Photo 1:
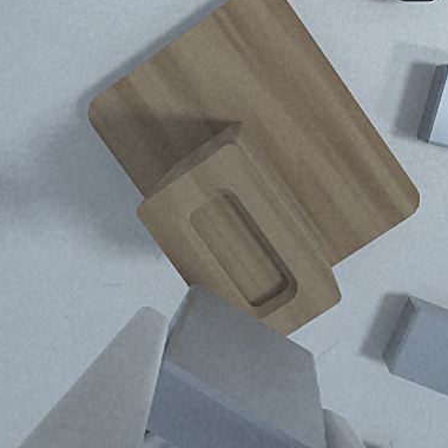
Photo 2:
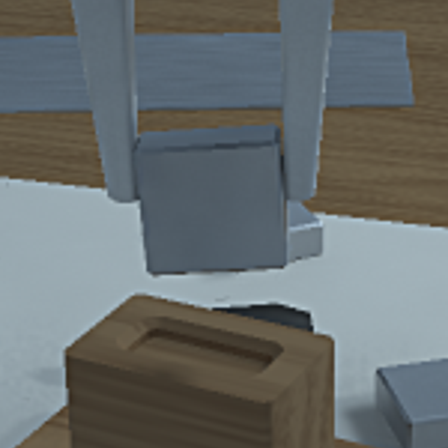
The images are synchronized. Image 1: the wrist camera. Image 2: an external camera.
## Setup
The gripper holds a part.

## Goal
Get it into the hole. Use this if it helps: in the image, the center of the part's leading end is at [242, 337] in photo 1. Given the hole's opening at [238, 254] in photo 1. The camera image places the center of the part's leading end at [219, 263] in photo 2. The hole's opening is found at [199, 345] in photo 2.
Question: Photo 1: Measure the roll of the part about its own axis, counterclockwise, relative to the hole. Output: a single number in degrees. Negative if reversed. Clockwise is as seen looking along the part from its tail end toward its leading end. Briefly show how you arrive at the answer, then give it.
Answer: Across its leading end, its midline runs from [185, 303] to [300, 373]
Matched to the hole, that would run from [204, 282] to [280, 393]
So it's rolled about 25° counterclockwise
Final answer: 25

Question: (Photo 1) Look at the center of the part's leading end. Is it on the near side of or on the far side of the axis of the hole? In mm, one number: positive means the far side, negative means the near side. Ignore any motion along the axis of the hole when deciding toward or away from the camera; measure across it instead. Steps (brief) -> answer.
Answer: Photo 1: leading end at [242, 337], hole at [238, 254]
Photo 2: leading end at [219, 263], hole at [199, 345]
Let g be the gap along the axis, d the offset away from photo 1's camera, and s the offset to the right in photo 1
s ≈ 1.8 mm
In photo 1 it looks 13.5 mm out along the axis: 0.4 g + 0.92 d - 0.02 s = 13.5
In photo 2 it looks 14.0 mm out along the axis: 0.88 g - 0.44 d + 0.17 s = 14.0
Solving: g = 18.8 mm, d = 6.5 mm
Final answer: 6.5

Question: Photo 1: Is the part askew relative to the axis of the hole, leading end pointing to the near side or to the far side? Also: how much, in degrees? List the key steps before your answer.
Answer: Leading end at [242, 337]
20 mm back along its center line: [231, 424]
If it were straight, that would be at [237, 432]
The difference has a component of 7.7 px to the near side
At about 7.29 px/mm, that's 7.7 / 7.29 = 1.1 mm
Its tail end leans asin(1.1 / 20) = 3° that way, so its leading end points to the far side
Final answer: far side, 3°

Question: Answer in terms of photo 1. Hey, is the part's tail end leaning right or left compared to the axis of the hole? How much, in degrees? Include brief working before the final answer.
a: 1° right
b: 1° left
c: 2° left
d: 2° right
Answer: Leading end at [242, 337]
20 mm back along its center line: [231, 424]
If it were straight, that would be at [237, 432]
The difference has a component of 6.6 px left
At about 7.85 px/mm, that's 6.6 / 7.85 = 0.8 mm
Its tail end leans asin(0.8 / 20) = 2° that way, so its leading end points right
Final answer: c
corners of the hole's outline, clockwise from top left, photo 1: [184, 219], [223, 192], [293, 289], [253, 315]
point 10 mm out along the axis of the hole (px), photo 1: [236, 276]
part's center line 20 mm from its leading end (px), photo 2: [208, 154]
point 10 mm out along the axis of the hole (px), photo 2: [197, 295]
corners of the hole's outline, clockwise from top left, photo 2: [121, 343], [151, 318], [277, 347], [249, 373]
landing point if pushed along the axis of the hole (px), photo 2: [222, 359]
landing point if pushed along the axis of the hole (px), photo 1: [245, 284]
